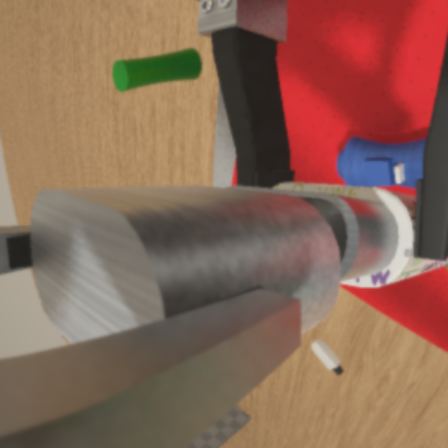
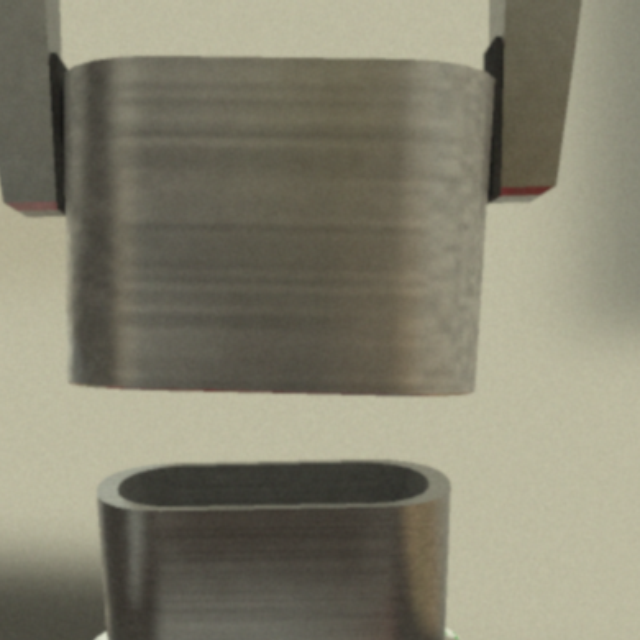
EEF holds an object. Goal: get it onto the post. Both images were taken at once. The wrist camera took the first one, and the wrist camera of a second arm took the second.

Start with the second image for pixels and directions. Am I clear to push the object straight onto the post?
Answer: Not yet. Tilt the object's tail end 3 degrees to the left and 8 degrees toward the viewer, pivoting on its leading end. Move the object 4.1 mm toward the viewer. Then guide it straight on.
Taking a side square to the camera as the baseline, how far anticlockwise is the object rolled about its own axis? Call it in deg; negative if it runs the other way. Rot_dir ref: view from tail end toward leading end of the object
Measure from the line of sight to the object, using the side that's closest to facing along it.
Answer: 0
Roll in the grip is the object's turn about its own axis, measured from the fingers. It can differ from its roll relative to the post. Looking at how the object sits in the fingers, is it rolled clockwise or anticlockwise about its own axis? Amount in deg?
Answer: 0 degrees
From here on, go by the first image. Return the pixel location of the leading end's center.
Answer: (237, 252)
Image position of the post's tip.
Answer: (272, 231)
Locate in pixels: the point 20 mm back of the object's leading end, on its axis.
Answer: (147, 269)
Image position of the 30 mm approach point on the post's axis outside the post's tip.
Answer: (154, 226)
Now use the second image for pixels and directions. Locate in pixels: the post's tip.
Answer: (272, 483)
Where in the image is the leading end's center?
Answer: (269, 386)
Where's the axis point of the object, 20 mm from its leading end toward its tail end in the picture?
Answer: (274, 203)
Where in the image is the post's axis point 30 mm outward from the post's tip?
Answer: (267, 206)
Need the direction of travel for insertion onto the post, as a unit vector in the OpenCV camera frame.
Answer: [0.03, 0.95, 0.31]
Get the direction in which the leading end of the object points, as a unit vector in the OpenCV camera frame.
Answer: [-0.02, 0.99, 0.17]
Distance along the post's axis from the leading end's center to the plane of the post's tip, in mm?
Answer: 10.3 mm
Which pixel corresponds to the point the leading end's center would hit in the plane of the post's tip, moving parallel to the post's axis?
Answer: (270, 472)
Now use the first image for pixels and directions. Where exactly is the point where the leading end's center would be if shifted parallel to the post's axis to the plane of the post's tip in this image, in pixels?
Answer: (271, 251)
